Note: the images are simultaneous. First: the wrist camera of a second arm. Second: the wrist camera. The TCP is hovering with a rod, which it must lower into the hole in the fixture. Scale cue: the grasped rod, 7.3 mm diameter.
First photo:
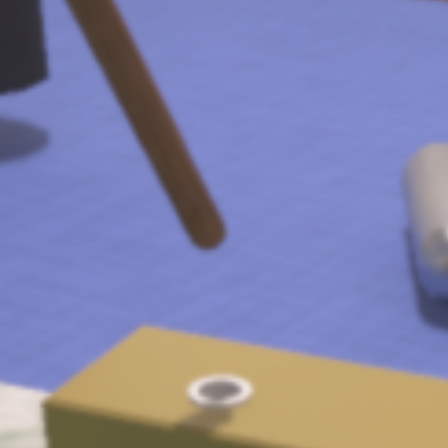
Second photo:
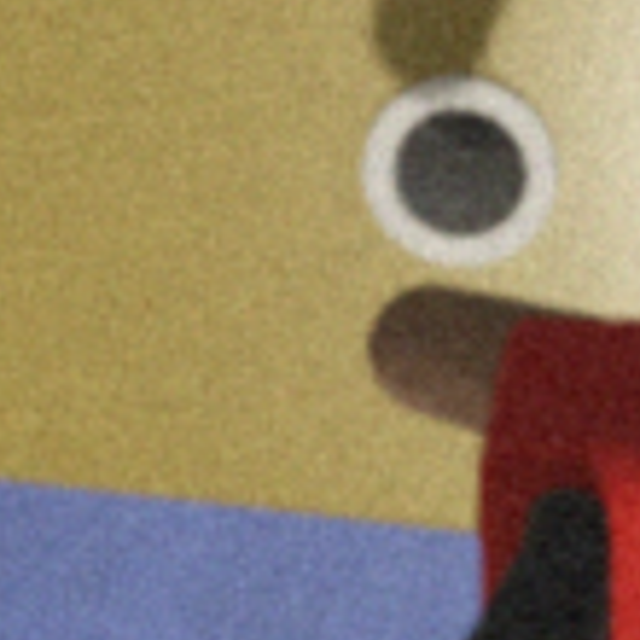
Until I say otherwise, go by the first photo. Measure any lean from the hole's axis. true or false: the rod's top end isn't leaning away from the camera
true
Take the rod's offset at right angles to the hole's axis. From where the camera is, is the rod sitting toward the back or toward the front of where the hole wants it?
back
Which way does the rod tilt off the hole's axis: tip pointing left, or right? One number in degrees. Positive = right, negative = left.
22
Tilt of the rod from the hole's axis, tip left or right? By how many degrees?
Right, 22°
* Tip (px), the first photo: [215, 246]
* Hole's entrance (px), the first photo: [219, 390]
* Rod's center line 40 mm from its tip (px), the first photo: [114, 48]
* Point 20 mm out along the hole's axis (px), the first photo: [214, 293]
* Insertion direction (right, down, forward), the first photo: [-0.02, 0.85, 0.53]
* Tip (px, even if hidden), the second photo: [419, 345]
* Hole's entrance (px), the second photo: [460, 173]
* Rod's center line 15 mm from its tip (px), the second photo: [477, 361]
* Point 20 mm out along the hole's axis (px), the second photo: [430, 270]
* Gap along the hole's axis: 28.6 mm
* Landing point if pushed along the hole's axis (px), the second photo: [463, 199]
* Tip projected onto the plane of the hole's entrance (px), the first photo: [222, 386]
